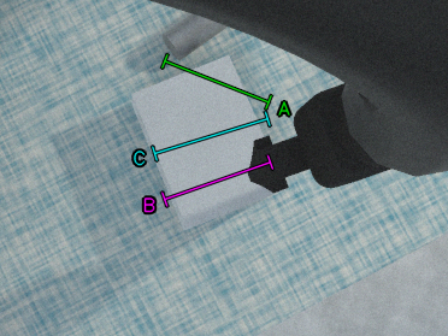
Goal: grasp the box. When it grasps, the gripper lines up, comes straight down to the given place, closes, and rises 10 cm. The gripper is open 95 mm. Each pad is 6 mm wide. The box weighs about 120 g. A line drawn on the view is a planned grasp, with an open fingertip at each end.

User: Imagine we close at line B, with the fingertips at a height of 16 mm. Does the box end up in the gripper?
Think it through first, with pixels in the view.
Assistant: Open fingertips: (164, 199) and (270, 162)
Way in: clear.
The fingers overlap it by 32 mm from their tips.
Width at the pads: 85 mm
Once gripped, the pads press on it head-on.
Weight: about 120 g
Center of mass: (205, 145), 31 mm horizontally from the middle of where it's gripped
The pads can hold that.
Answer: Yes.
